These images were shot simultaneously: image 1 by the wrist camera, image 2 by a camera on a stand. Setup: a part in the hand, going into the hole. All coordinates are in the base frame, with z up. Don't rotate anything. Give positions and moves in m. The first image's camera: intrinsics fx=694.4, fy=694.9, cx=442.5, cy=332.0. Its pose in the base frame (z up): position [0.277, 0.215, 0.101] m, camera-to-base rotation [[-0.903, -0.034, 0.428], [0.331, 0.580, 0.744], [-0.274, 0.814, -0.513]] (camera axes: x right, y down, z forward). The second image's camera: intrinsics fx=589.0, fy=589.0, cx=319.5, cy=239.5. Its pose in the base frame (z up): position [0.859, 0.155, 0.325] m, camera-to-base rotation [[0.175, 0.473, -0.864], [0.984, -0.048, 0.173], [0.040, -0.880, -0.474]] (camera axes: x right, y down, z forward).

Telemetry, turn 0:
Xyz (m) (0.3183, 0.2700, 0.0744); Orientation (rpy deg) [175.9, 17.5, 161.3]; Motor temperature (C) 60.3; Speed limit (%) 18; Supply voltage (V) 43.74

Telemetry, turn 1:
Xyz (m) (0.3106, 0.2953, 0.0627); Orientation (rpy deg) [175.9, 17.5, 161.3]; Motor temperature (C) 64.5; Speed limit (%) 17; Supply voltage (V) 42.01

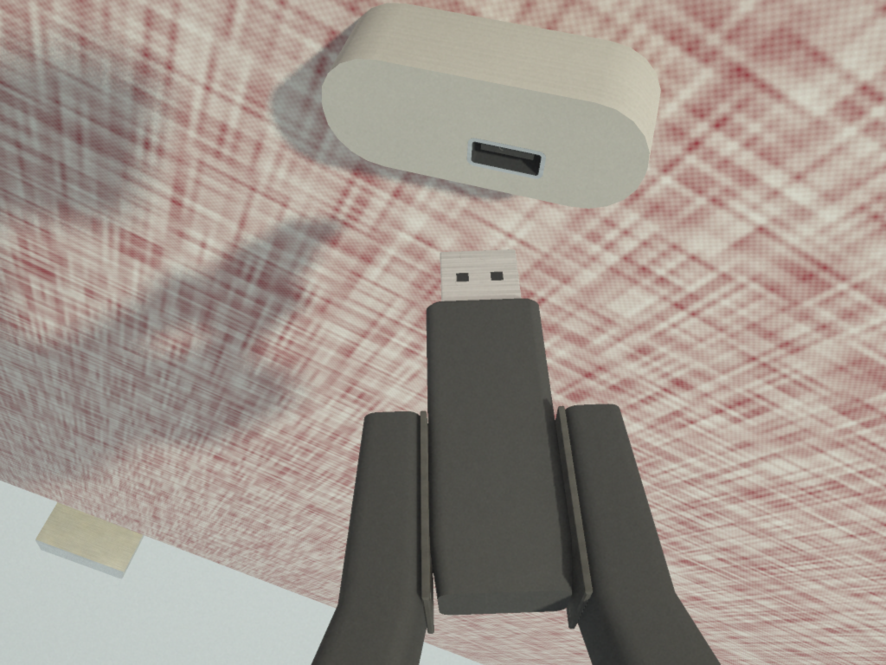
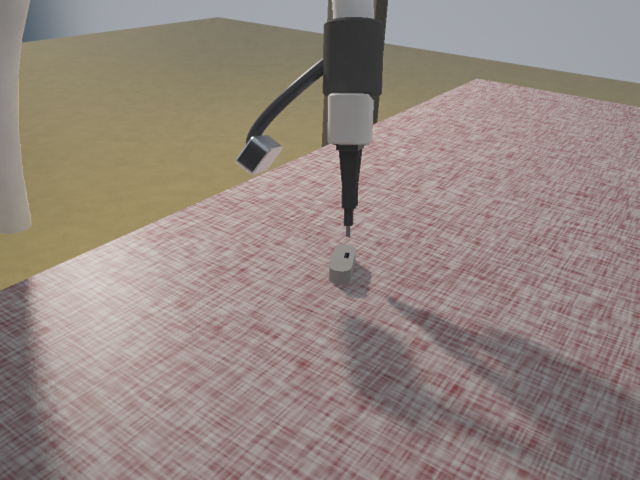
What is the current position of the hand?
(0.3106, 0.2953, 0.0627)

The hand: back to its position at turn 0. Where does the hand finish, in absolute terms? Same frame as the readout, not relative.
(0.3183, 0.2700, 0.0744)

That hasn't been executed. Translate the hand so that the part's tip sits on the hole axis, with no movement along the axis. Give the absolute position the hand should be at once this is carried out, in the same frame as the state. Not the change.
(0.3113, 0.2950, 0.0627)
